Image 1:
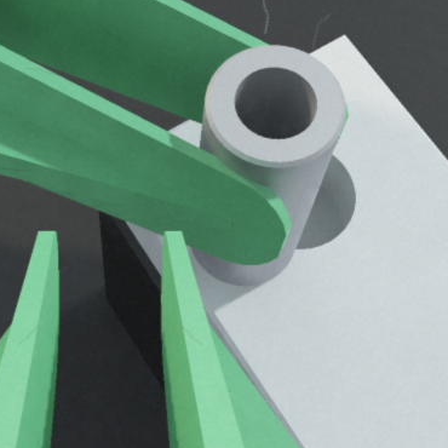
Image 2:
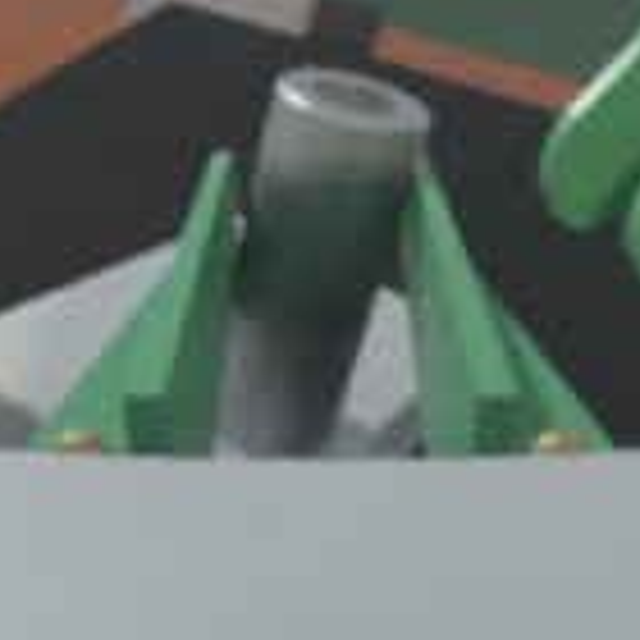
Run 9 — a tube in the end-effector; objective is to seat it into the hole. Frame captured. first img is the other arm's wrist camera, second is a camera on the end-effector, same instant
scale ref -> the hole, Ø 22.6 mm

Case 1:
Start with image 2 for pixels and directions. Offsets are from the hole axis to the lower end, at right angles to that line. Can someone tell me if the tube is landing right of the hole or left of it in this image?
It's landing right of it.
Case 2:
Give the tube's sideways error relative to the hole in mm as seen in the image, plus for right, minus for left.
+13 mm
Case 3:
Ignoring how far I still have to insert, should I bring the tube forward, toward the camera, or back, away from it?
I should bring it back.
